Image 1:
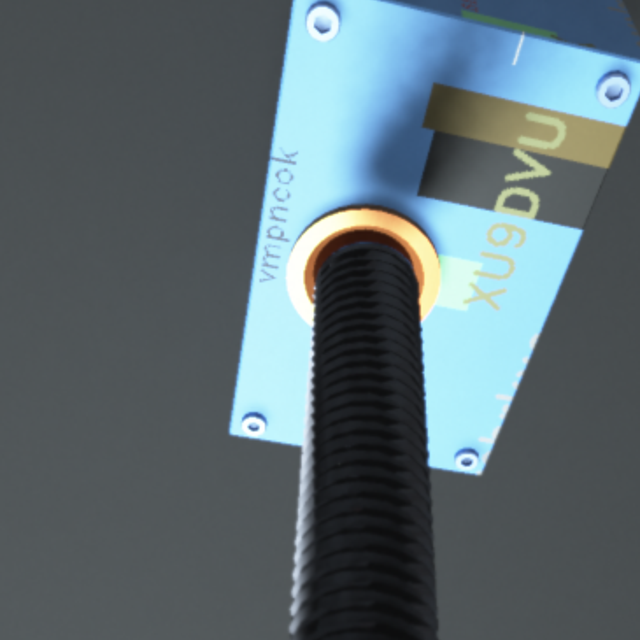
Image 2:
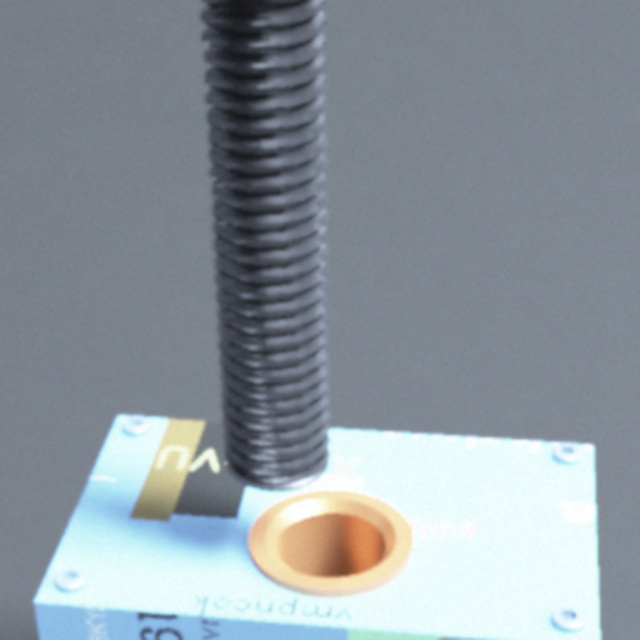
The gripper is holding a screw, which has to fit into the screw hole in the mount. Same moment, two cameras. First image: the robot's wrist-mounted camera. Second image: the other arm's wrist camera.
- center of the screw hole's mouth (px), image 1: x=363, y=280
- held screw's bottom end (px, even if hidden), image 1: x=366, y=286
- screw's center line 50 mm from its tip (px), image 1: x=365, y=467
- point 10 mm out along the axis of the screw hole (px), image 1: x=363, y=308
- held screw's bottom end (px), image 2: x=277, y=464
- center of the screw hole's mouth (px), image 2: x=331, y=536
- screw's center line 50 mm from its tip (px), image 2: x=269, y=219
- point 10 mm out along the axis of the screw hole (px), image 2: x=330, y=495
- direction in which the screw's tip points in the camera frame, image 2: [0.02, 0.83, 0.56]
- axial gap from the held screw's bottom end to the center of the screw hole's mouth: 17 mm
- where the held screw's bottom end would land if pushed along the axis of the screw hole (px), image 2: x=280, y=537
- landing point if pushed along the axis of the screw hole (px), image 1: x=367, y=238
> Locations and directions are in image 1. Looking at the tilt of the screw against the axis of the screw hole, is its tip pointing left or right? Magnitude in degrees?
0°
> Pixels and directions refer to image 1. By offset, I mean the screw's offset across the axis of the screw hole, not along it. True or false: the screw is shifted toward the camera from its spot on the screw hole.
True
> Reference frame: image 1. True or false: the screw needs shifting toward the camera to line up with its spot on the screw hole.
False
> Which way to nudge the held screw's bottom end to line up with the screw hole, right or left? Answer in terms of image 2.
right
